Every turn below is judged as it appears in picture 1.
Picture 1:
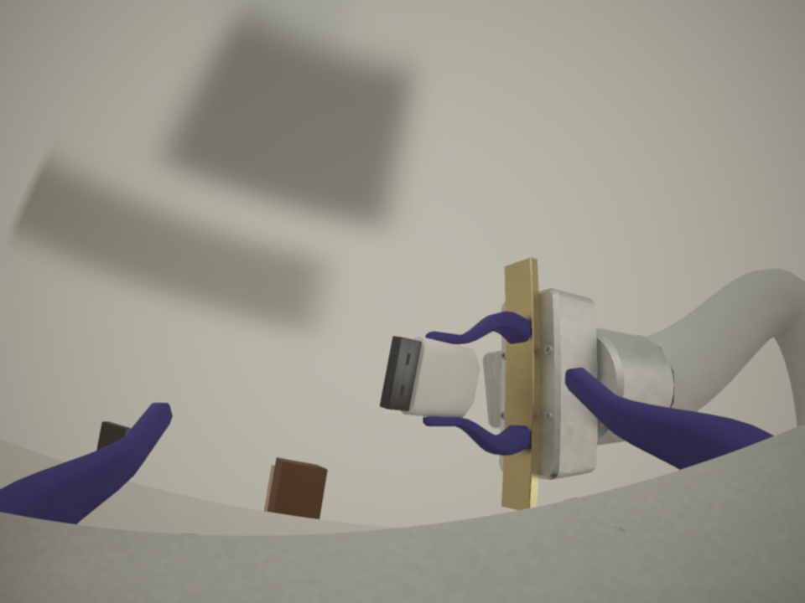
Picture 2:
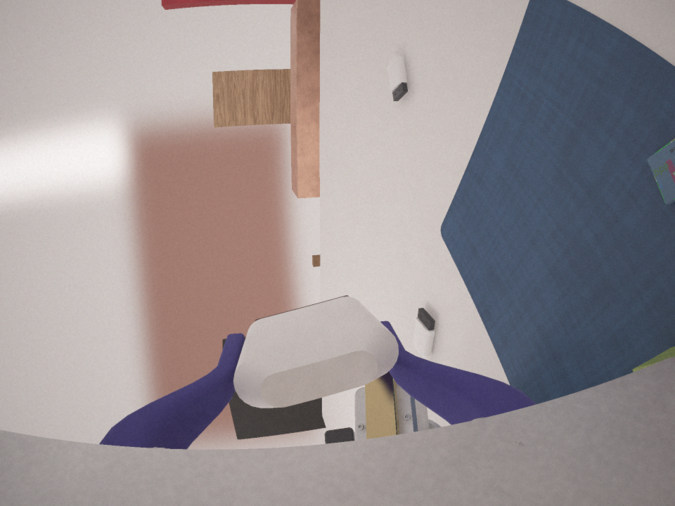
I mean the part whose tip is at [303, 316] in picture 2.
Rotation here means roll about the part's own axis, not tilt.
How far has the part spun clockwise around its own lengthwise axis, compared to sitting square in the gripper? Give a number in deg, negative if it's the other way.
10
